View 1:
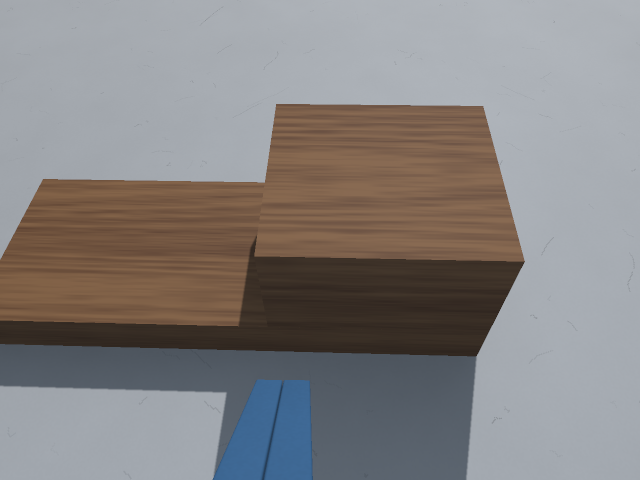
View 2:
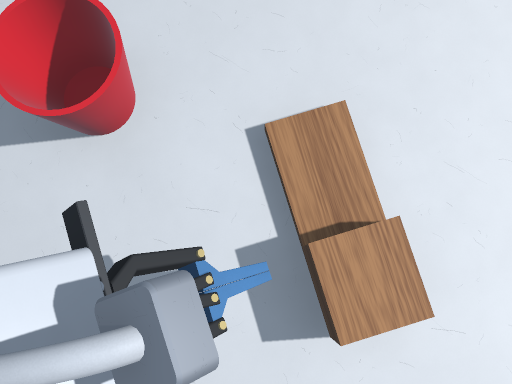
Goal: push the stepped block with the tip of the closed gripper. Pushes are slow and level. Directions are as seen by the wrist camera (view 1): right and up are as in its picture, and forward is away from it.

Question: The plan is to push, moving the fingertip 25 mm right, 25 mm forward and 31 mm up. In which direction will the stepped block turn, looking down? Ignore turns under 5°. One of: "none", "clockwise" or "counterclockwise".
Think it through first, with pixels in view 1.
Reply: The push goes from [283, 419] to [385, 266].
In view 1, it goes mostly up.
The center of mass is at [302, 239]. Projected to the push's height, it's at [300, 206].
The push's line passes right of the center of mass.
Pushing up, right of the center of mass, turns it counterclockwise.
Answer: counterclockwise

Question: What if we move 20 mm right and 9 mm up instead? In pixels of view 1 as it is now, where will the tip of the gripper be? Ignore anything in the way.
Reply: [375, 375]

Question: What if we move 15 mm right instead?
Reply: [355, 419]

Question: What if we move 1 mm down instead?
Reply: [283, 423]
